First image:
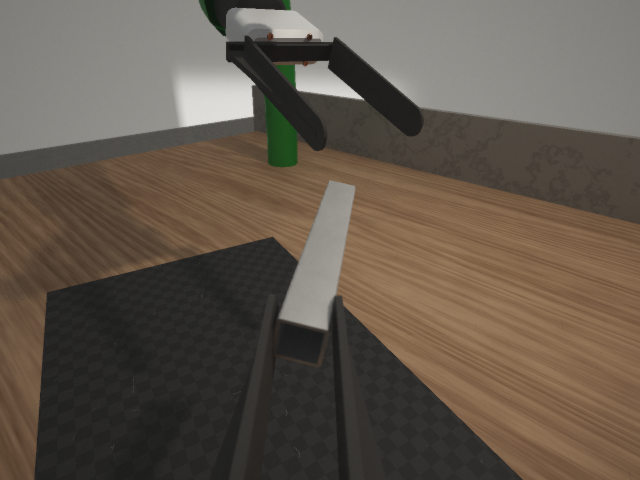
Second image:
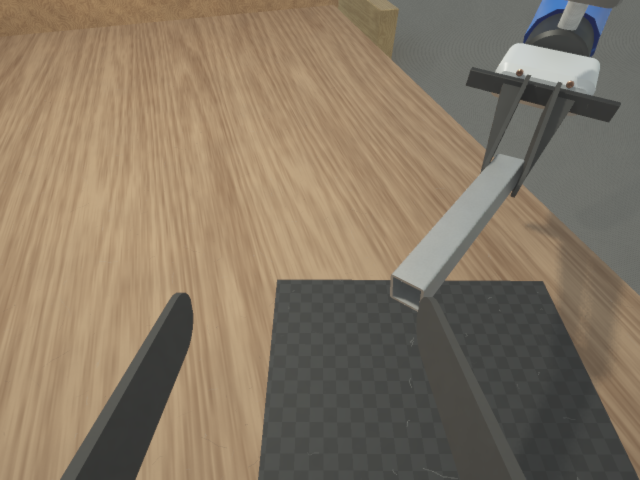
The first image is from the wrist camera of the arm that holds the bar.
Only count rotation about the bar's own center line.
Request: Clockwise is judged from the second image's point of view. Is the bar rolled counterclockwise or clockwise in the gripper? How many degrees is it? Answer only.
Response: 8.9° counterclockwise
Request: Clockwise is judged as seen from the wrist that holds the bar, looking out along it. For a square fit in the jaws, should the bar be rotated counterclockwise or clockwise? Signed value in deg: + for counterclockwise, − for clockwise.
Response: 8.9
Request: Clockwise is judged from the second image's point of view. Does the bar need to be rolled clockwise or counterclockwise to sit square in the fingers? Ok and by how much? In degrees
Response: 8.9° clockwise
